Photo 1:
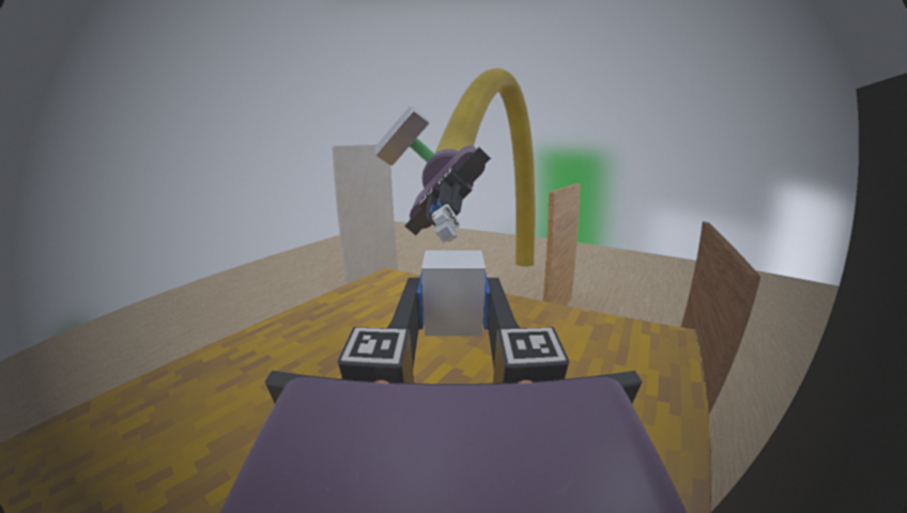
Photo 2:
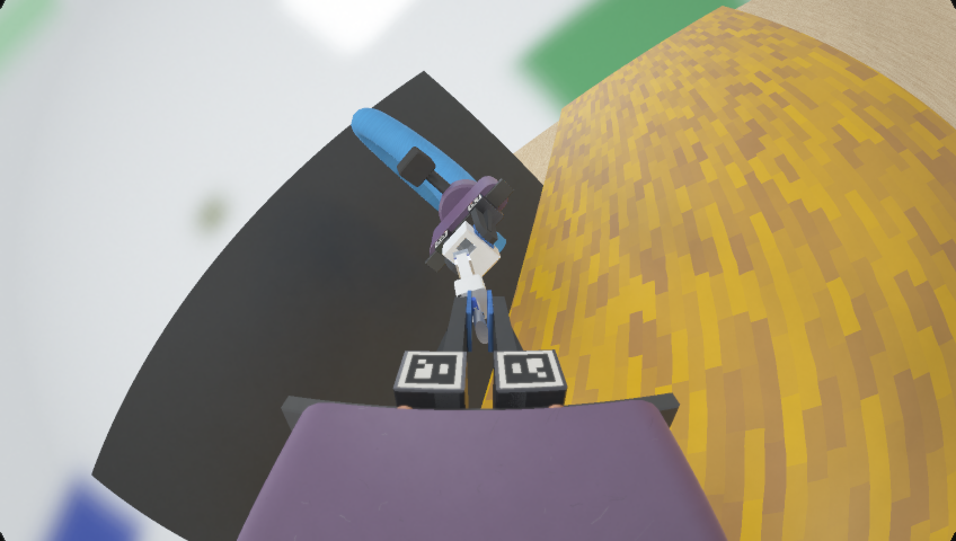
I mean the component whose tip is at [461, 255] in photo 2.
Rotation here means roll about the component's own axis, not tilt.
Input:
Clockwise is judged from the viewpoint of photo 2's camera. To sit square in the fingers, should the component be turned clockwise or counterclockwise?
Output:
clockwise
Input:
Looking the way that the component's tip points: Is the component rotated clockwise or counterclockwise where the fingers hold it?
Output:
counterclockwise
